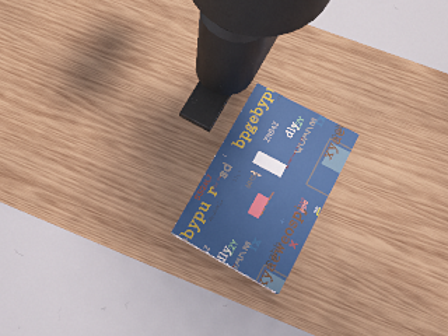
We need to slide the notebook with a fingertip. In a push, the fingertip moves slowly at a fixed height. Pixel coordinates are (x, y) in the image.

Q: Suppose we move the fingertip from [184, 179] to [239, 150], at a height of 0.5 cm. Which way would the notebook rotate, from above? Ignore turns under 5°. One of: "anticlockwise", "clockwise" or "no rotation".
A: clockwise
